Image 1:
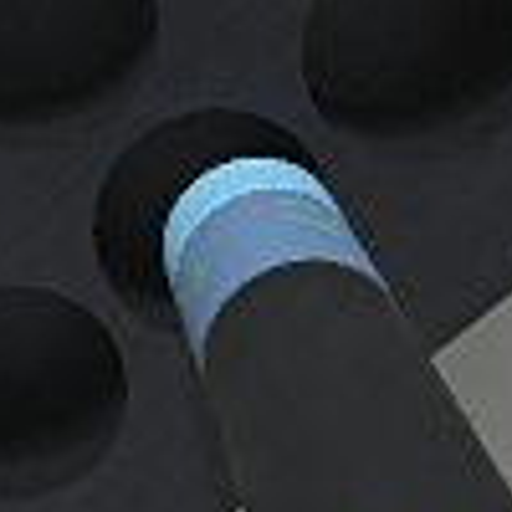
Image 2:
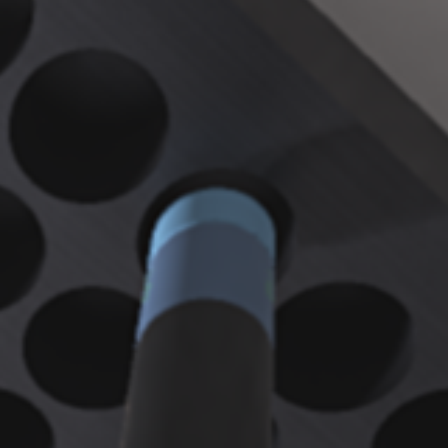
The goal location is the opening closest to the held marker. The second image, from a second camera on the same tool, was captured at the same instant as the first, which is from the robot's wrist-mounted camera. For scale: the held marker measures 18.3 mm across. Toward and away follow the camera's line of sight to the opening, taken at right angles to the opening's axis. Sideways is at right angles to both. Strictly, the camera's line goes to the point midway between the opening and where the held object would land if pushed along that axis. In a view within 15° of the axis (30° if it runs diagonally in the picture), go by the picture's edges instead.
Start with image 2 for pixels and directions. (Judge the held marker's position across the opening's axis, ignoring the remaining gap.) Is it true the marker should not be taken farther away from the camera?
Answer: No
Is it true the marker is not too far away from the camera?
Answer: Yes
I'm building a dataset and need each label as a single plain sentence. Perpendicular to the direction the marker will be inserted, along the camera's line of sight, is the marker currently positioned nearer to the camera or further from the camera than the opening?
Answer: It is positioned nearer to the camera.
